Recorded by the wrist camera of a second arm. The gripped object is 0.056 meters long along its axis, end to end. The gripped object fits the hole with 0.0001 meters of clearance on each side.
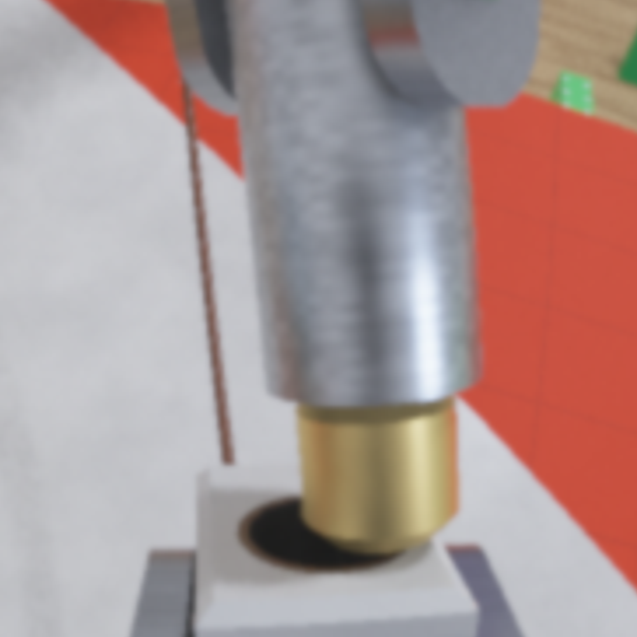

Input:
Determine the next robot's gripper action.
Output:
Swing the gripped object's tail end 5° right and 4° closer to the camera, pivoting on its tip. Move the gripped object 5 mm left and 1 mm farther from the camera. Then guide it straight in.
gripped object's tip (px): (382, 530)
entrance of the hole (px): (325, 530)
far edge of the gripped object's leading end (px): (382, 510)
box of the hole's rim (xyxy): [247, 497, 402, 568]
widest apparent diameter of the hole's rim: 155 px
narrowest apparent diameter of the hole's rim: 71 px
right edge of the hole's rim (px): (403, 532)
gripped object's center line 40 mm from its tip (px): (346, 74)
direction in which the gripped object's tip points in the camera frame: [0.10, 0.97, 0.21]
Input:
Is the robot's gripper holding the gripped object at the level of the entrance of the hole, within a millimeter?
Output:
yes
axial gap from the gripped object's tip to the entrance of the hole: 1 mm
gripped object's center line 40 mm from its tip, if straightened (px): (392, 67)
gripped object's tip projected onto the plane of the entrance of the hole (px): (382, 537)
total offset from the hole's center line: 5 mm
